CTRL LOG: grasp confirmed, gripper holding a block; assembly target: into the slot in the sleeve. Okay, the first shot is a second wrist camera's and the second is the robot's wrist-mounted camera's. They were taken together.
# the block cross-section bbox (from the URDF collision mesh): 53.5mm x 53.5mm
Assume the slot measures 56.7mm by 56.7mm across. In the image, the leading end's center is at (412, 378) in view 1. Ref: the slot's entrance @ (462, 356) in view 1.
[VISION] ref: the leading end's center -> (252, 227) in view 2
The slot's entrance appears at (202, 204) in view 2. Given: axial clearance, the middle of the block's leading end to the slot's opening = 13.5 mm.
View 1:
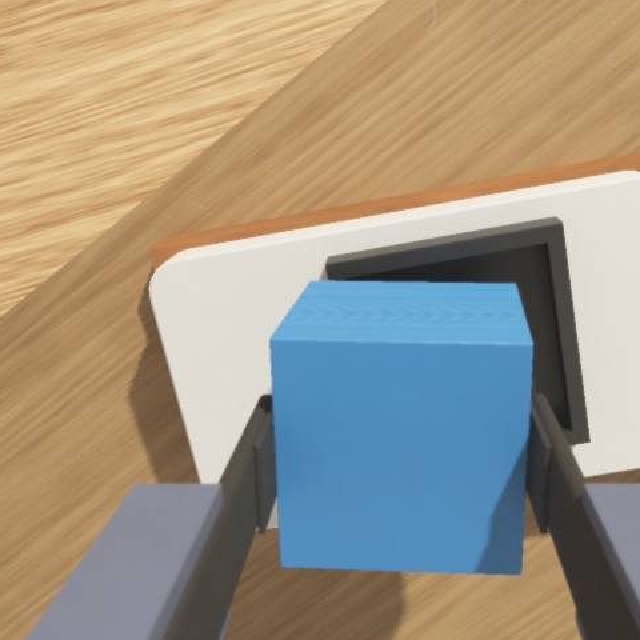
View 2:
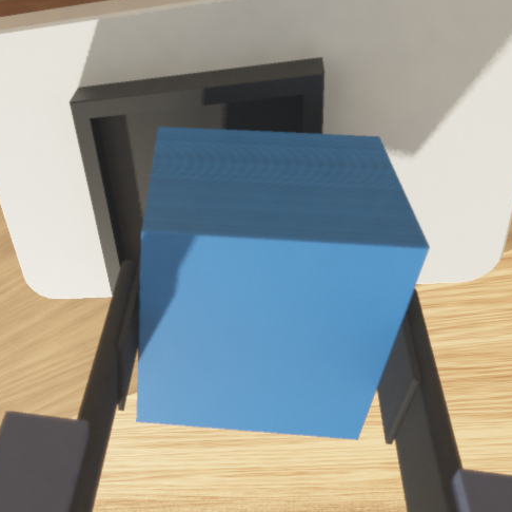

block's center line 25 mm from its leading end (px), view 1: (406, 414)
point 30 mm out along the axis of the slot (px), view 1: (470, 394)
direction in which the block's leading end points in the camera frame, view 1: [0.06, -0.29, 0.96]
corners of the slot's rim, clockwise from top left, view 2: (89, 118), (304, 94), (302, 280), (124, 288)
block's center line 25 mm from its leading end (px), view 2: (256, 280)
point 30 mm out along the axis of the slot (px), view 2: (193, 261)
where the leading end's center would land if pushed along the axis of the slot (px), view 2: (253, 203)
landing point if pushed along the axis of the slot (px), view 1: (411, 362)
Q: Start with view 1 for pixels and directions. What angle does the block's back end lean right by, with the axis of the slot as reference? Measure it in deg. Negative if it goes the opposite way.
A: -4
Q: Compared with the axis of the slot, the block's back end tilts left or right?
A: left
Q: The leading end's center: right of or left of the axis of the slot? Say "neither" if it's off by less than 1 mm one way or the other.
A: left
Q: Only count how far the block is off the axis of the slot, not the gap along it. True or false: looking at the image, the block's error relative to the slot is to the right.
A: False
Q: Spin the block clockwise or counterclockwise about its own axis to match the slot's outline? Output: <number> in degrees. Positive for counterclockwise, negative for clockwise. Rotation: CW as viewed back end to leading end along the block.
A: 10
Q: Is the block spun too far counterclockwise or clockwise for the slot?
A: Clockwise
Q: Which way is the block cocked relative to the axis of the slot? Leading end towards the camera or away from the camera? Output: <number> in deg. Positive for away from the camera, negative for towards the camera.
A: 0
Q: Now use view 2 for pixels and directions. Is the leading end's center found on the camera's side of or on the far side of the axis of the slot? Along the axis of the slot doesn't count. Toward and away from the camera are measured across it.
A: camera's side
